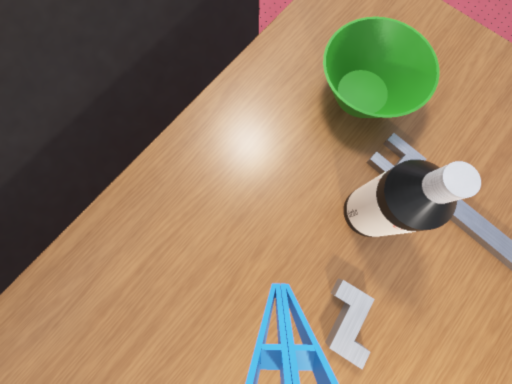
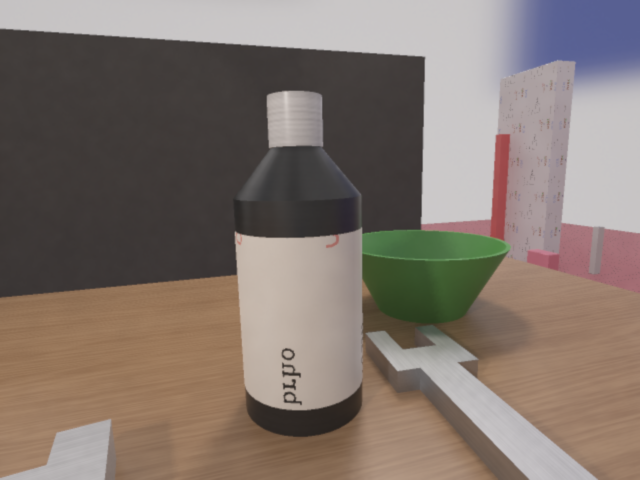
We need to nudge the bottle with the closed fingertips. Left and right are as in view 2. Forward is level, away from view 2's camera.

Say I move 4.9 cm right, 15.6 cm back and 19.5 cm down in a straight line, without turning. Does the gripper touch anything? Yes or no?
No
